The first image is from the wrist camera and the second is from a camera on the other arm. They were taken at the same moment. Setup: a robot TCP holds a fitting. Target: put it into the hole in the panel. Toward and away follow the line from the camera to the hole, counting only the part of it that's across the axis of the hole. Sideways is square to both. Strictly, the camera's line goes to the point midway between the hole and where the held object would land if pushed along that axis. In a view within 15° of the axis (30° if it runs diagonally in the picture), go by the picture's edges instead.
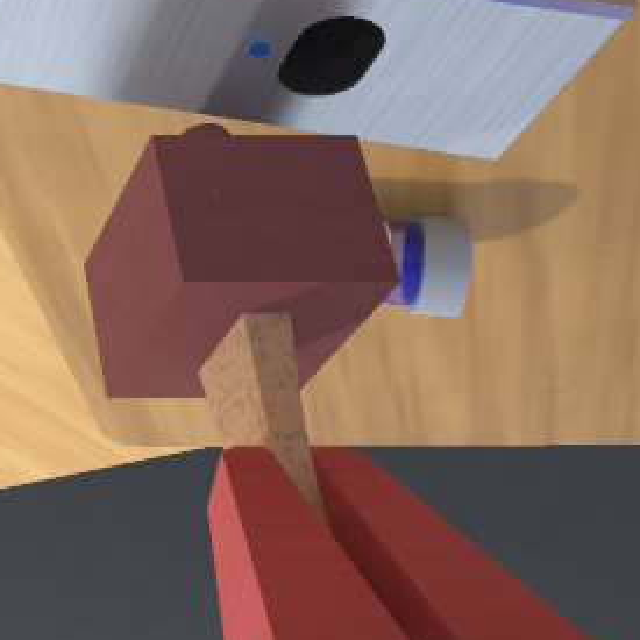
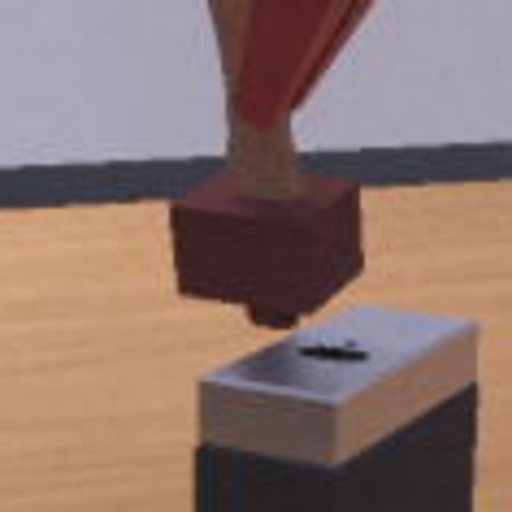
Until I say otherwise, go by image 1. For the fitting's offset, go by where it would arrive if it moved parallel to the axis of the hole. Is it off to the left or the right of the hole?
left
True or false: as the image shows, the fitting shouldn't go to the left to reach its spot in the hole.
True
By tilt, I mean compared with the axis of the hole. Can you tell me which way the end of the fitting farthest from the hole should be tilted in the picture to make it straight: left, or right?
Left
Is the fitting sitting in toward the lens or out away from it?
out
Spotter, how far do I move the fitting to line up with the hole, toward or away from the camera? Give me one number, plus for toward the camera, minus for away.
+12 mm
